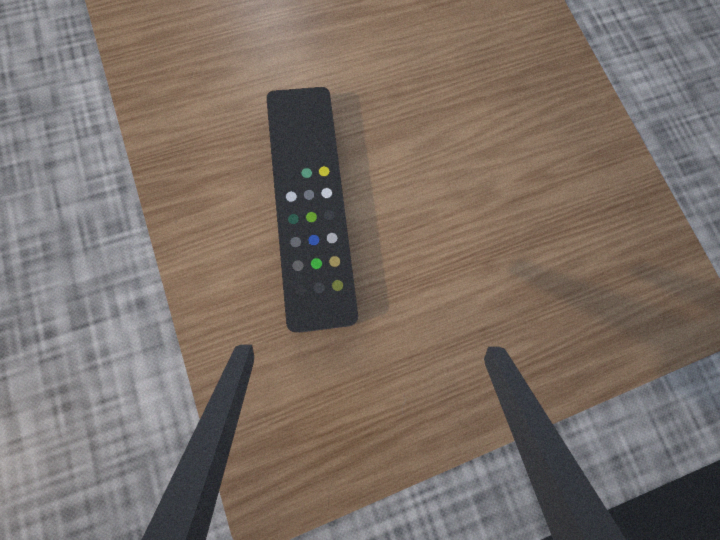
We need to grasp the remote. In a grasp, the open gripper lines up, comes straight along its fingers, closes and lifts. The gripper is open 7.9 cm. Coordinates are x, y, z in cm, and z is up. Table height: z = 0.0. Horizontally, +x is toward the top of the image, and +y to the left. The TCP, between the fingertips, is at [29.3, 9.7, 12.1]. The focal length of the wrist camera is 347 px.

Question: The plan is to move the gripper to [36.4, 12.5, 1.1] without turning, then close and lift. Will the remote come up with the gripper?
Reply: Yes

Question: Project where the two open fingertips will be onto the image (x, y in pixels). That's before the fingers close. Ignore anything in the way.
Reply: [257, 237] and [373, 240]

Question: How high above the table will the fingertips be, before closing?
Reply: 1.1 cm
